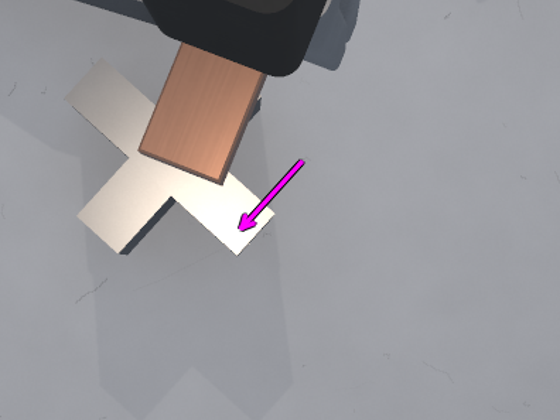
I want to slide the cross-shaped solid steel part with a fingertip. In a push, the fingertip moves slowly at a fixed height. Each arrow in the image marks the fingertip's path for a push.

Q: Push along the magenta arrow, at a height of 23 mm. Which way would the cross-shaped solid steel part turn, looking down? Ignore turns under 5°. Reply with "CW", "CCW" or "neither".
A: CW
